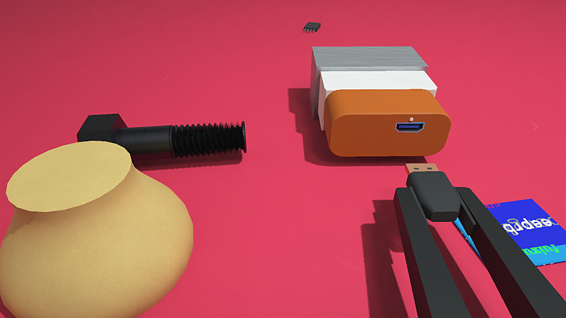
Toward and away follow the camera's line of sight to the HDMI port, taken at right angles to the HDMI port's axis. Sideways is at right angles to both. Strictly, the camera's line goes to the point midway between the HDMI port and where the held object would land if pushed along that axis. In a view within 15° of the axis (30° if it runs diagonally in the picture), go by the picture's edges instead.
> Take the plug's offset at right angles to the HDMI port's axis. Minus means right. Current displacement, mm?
4.9 mm
